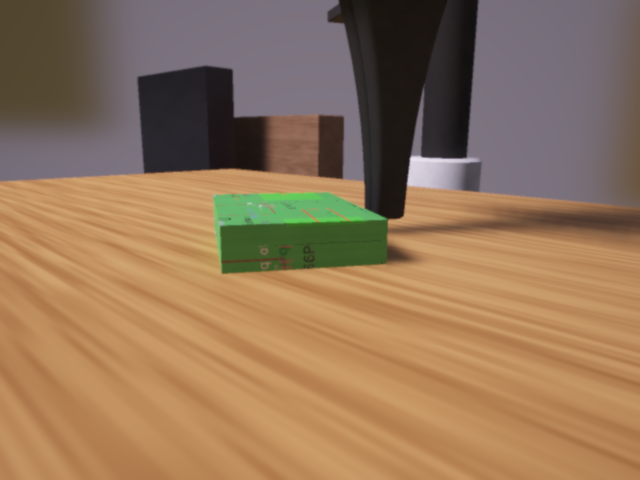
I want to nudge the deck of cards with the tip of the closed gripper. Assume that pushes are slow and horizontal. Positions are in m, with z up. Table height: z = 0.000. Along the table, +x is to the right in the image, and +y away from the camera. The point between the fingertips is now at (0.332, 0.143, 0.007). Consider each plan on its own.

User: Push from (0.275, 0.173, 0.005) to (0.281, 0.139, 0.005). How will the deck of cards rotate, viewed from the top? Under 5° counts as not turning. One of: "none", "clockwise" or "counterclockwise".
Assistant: none

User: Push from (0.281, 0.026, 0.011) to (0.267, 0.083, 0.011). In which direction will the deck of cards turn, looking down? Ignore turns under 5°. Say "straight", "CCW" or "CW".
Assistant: CW

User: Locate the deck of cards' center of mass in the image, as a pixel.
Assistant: (286, 224)

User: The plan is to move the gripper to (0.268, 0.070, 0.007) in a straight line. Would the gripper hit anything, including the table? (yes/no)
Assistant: yes

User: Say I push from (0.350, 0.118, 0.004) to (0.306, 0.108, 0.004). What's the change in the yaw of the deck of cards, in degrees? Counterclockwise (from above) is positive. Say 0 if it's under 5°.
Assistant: -7

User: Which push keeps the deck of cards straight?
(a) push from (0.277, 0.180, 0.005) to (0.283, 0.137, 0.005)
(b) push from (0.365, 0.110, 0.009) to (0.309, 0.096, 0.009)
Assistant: (a)

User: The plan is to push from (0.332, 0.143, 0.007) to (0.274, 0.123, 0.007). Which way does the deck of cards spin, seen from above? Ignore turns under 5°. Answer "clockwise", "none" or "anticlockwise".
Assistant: anticlockwise

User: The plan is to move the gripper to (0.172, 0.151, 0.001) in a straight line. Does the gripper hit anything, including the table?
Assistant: Yes

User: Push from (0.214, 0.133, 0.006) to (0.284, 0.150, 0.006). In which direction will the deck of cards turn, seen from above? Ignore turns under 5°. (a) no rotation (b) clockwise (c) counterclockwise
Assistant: b

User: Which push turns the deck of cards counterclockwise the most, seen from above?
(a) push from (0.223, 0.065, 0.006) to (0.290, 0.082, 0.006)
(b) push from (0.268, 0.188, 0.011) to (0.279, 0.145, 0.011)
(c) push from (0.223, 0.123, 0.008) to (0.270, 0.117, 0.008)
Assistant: (a)

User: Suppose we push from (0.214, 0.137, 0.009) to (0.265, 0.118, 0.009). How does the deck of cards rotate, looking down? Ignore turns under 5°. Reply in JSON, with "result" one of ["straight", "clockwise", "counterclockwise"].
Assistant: {"result": "straight"}
